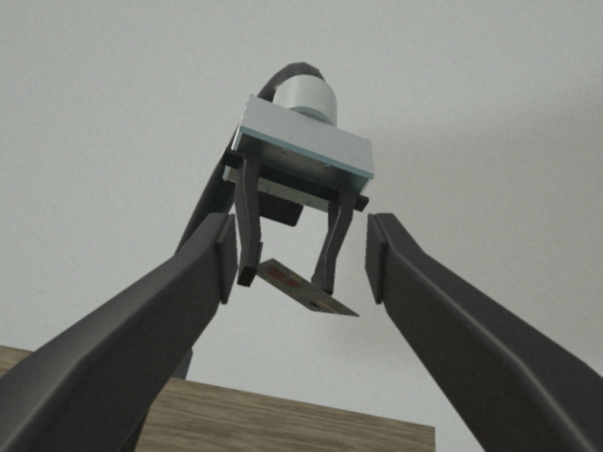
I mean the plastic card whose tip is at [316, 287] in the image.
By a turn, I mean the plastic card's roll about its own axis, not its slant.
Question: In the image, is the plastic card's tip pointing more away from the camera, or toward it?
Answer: toward
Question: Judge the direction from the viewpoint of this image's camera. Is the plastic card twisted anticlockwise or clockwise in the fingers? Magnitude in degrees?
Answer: 16.5° clockwise
